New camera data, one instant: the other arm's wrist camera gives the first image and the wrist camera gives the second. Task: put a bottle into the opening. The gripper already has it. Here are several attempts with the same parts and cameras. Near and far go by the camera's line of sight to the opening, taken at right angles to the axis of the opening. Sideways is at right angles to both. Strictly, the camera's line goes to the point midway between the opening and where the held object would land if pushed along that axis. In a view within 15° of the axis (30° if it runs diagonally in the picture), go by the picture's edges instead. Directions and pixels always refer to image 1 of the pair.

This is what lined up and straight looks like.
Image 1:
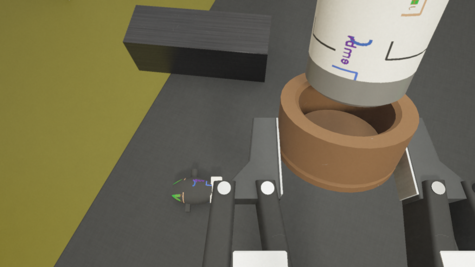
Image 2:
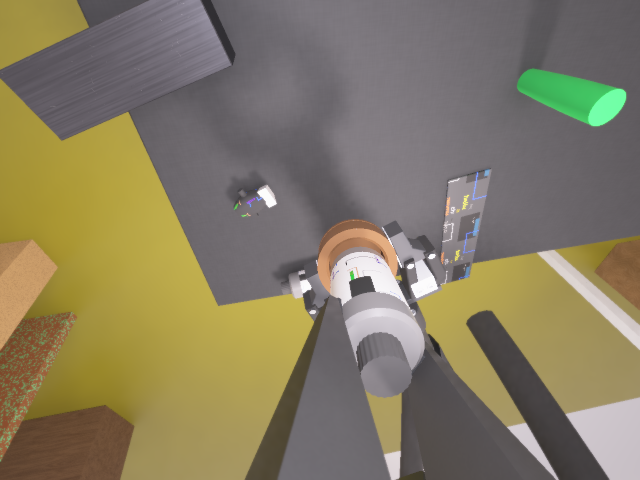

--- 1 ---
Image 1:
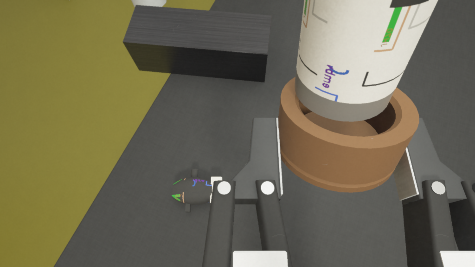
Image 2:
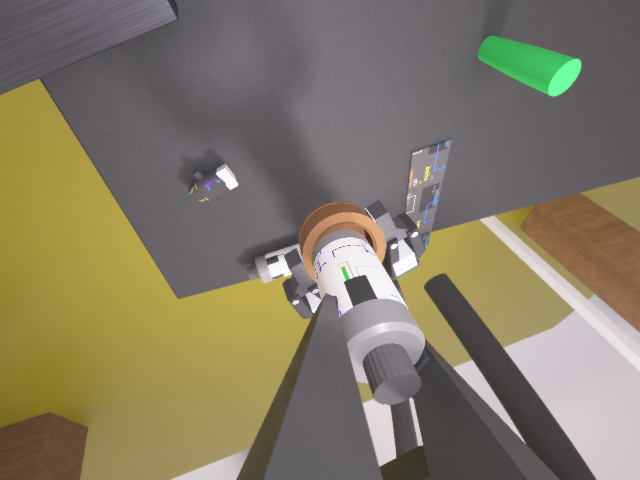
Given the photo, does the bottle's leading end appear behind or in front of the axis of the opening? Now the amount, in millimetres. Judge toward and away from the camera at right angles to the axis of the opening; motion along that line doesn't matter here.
1 mm behind
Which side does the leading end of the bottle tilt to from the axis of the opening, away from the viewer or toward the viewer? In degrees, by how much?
9 degrees away
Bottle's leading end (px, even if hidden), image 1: [339, 91]
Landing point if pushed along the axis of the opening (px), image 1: [337, 98]
